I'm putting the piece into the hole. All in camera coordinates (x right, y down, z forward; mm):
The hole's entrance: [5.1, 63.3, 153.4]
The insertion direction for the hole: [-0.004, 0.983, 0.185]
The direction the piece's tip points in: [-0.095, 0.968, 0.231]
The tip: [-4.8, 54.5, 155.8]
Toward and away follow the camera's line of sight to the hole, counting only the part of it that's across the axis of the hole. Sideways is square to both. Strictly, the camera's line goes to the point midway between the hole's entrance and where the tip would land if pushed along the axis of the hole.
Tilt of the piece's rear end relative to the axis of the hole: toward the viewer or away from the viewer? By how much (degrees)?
Toward, 3°
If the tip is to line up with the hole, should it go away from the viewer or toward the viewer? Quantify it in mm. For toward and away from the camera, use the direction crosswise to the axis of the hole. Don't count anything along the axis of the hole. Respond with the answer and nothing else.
Toward, 4 mm
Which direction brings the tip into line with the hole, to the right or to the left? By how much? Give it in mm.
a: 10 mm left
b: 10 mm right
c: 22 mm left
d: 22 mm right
b
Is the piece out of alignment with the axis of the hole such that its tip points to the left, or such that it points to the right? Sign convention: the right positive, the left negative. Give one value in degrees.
-5
